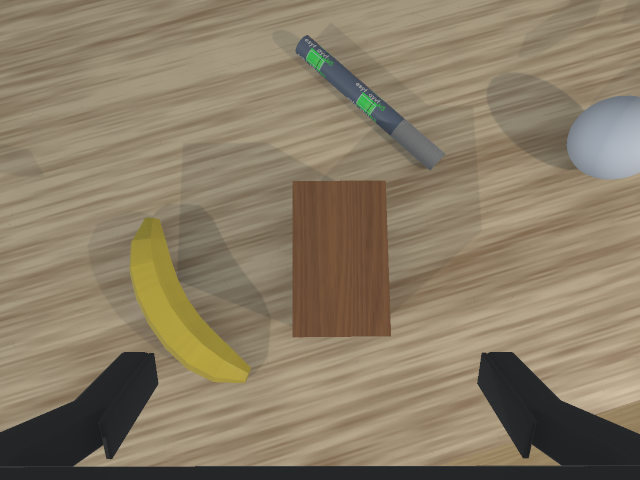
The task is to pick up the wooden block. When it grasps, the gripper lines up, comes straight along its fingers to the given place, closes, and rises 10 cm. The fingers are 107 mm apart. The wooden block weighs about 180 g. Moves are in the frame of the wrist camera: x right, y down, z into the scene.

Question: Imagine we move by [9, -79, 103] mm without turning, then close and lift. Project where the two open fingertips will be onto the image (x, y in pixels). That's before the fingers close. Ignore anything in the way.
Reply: [245, 179] and [422, 180]

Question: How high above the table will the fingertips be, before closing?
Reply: 60 mm

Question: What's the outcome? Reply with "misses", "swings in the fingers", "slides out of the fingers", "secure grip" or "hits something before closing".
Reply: misses

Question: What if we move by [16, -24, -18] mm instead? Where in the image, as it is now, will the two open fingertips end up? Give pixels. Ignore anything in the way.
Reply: [185, 305] and [561, 305]

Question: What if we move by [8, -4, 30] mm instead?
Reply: [208, 333] and [467, 333]

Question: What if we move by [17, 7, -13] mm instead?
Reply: [195, 406] and [554, 406]

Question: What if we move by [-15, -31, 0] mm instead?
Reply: [111, 275] and [433, 276]

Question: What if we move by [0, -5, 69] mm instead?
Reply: [214, 312] and [422, 312]

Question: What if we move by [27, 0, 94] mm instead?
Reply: [273, 313] and [457, 313]

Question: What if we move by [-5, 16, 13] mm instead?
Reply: [159, 398] and [450, 398]
